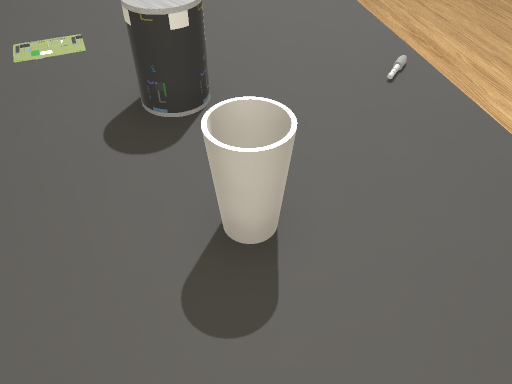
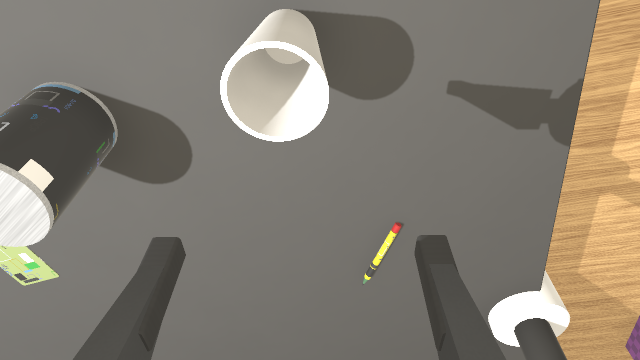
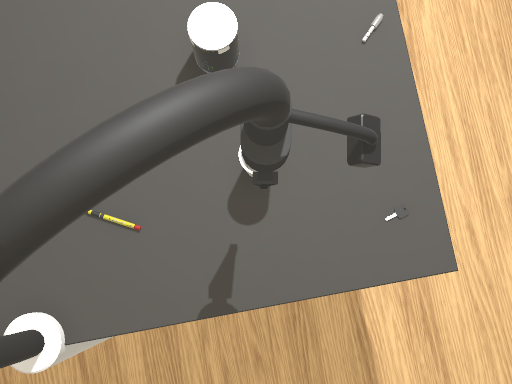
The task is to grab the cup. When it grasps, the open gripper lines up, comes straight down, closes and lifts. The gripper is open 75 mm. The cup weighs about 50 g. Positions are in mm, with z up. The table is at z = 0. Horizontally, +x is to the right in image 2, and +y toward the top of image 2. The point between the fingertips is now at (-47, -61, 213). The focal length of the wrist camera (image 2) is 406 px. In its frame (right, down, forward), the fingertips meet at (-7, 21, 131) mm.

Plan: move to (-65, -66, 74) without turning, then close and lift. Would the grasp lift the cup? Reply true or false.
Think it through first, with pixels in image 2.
Open fingertips: (219, 82) and (343, 80)
Their height above the table: 74 mm
Way in: clear.
The fingers overlap it by 21 mm from their tips.
Width at the pads: 60 mm
Once gripped, the pads press on it head-on.
Weight: about 50 g
Center of mass: (282, 62), 1 mm horizontally from the middle of where it's gripped
The pads can hold that.
Answer: true
